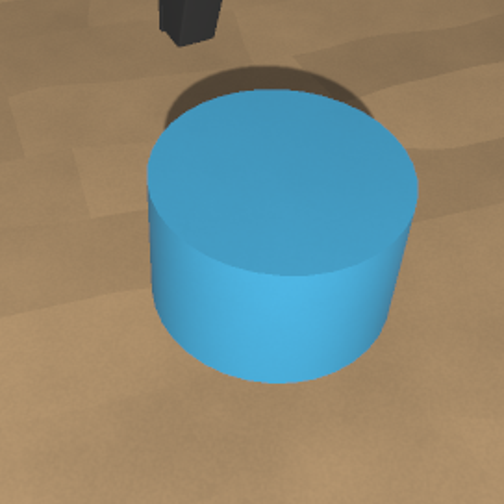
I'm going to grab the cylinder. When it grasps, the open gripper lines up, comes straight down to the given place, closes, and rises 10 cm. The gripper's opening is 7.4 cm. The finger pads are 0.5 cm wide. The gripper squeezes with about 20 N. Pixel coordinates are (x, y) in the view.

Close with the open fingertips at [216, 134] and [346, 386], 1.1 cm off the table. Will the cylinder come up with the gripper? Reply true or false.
true
